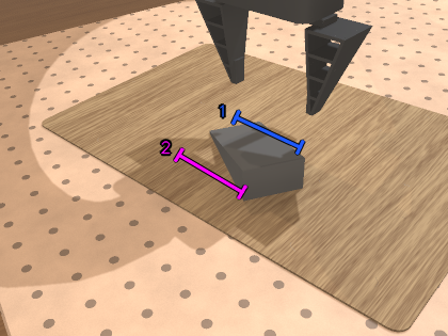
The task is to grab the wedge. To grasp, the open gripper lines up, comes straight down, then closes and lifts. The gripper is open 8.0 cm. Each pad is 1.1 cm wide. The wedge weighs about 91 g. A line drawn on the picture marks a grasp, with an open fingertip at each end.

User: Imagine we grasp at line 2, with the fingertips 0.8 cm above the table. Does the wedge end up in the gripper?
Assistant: No
